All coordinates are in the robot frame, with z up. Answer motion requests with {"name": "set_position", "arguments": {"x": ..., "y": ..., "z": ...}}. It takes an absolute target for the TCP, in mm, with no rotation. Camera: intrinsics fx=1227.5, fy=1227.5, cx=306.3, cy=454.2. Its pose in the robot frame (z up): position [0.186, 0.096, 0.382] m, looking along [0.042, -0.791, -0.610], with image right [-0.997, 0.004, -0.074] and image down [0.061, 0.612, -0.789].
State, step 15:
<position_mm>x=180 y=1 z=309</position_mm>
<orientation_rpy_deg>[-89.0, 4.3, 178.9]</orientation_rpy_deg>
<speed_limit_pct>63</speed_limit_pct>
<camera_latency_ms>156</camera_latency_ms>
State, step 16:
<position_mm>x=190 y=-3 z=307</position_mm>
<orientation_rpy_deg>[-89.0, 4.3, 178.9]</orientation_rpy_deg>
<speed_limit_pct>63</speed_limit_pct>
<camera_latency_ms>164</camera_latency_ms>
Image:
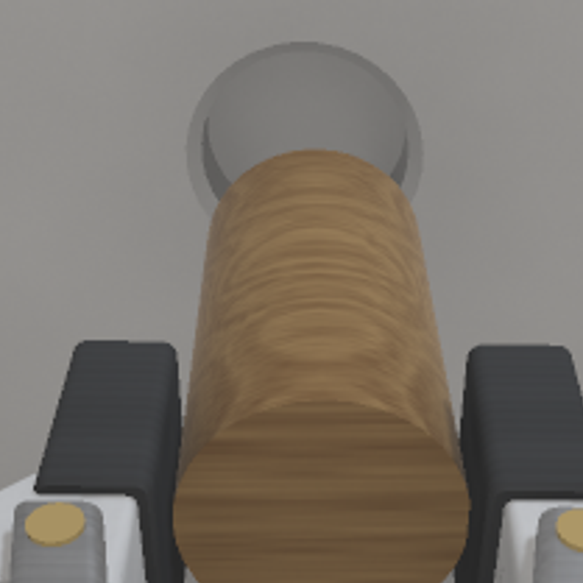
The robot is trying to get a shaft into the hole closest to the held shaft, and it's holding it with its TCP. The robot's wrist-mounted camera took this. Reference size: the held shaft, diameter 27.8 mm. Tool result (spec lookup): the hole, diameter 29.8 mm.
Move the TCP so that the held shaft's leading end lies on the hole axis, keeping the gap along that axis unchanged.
{"name": "set_position", "arguments": {"x": 192, "y": -3, "z": 310}}
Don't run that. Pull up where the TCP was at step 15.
x=180 y=1 z=309
